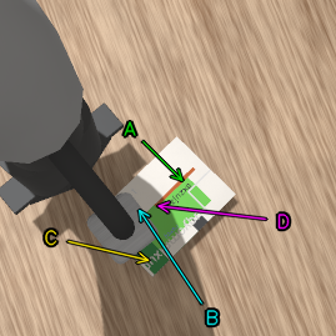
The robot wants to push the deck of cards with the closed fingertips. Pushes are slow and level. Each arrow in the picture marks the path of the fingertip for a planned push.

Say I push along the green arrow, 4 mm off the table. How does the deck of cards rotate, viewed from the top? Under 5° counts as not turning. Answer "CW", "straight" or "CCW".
CW
